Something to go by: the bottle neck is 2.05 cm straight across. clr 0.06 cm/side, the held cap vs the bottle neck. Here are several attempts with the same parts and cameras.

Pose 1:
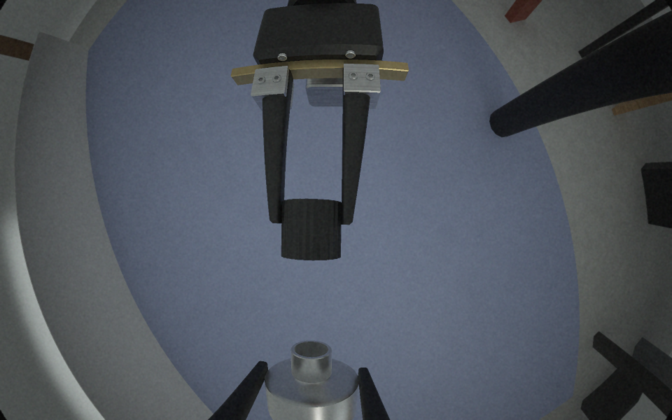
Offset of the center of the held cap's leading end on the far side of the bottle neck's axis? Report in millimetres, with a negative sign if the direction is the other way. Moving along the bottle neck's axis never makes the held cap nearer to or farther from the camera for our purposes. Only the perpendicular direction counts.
-3
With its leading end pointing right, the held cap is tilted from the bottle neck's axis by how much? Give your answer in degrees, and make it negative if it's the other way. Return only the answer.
0
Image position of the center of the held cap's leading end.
[310, 256]

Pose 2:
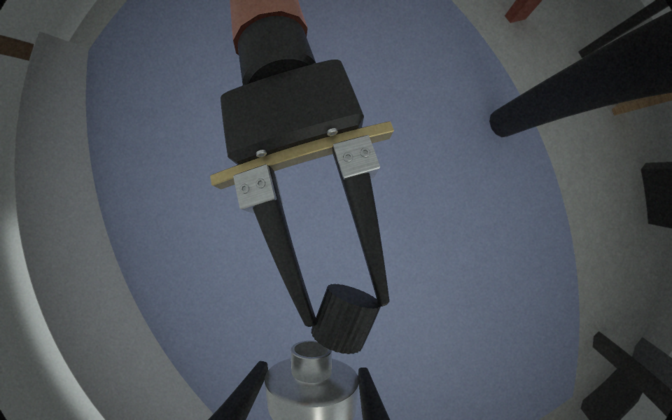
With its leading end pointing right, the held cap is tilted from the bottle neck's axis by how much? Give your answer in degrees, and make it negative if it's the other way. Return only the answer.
-18
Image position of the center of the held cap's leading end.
[337, 338]

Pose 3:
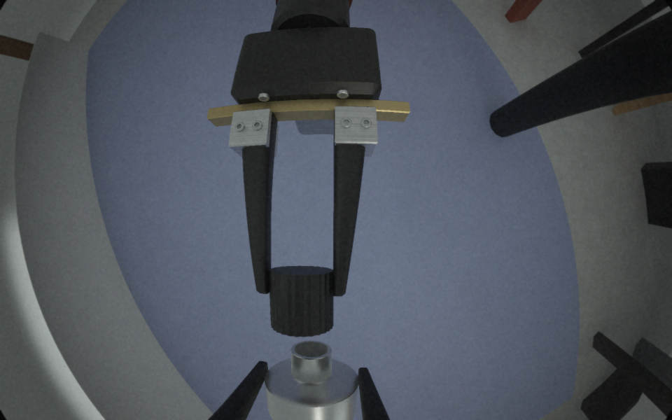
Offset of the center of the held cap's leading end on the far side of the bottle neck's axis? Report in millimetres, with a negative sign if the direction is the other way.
-12
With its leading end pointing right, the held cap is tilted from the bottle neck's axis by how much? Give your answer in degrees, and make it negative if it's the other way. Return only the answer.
1
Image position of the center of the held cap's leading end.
[302, 324]
